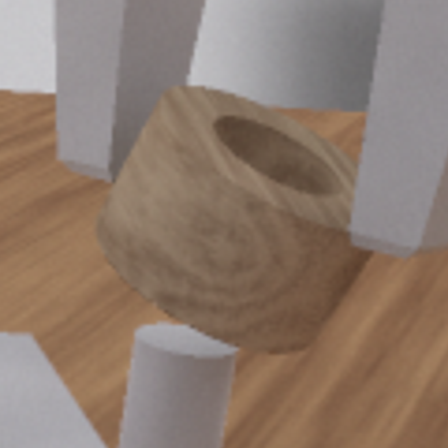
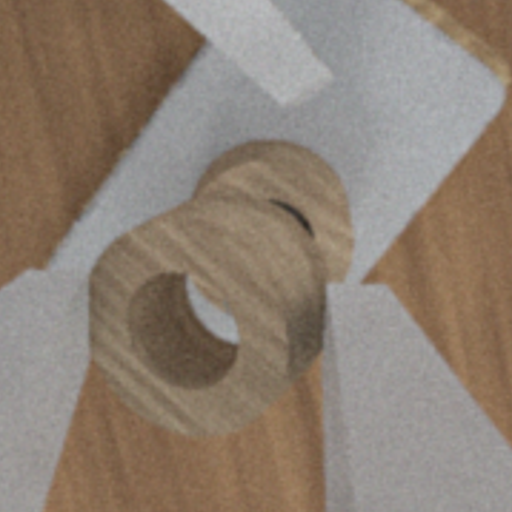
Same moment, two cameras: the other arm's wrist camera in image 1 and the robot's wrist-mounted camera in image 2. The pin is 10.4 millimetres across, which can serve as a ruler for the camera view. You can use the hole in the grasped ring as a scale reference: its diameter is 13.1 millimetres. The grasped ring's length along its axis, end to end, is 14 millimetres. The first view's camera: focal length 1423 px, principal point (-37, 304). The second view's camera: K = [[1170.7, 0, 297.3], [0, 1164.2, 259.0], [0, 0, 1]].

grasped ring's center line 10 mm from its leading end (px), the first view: (256, 190)
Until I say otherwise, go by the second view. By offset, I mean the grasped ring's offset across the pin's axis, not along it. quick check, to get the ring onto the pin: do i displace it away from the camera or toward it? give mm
away from the camera, 3 mm
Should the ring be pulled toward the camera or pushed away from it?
pushed
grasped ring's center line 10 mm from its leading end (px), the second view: (198, 319)
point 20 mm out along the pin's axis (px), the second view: (260, 360)
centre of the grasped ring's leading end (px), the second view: (238, 290)
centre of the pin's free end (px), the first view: (186, 339)
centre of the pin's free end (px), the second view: (264, 295)
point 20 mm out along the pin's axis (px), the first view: (217, 144)
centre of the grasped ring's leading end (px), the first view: (206, 276)
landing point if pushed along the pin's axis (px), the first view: (193, 353)
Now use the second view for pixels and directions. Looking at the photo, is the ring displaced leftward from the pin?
Yes
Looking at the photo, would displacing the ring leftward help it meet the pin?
No
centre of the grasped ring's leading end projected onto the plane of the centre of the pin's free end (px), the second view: (241, 268)
